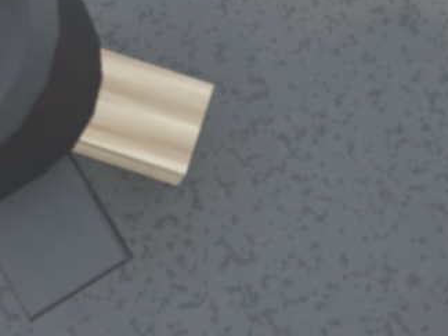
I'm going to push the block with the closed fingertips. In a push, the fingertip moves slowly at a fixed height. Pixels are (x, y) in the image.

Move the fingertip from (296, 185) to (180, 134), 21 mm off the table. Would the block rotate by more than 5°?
No.
